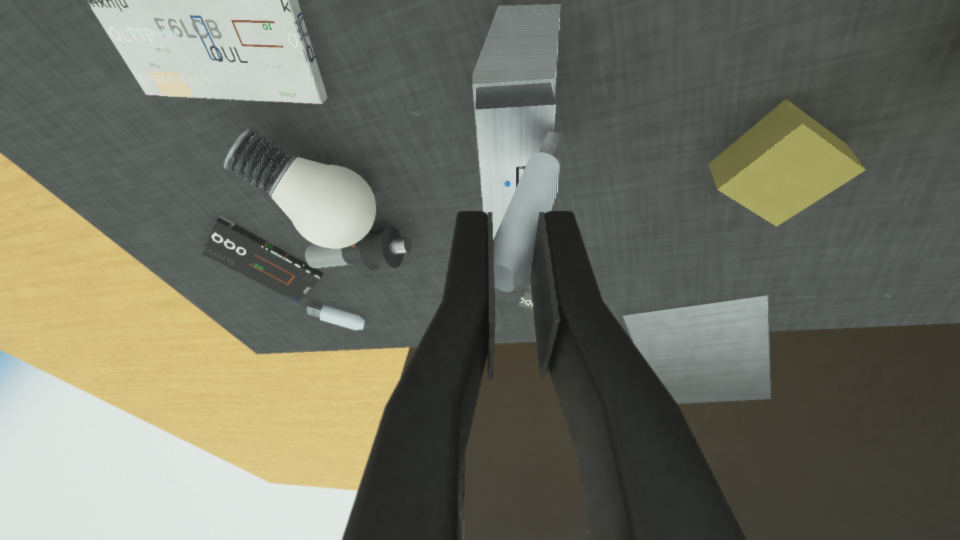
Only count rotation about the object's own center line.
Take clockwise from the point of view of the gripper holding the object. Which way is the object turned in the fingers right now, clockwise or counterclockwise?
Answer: Counterclockwise
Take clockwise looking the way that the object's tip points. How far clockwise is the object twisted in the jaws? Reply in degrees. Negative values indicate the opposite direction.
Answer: -5
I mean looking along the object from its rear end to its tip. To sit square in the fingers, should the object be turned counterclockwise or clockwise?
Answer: Clockwise
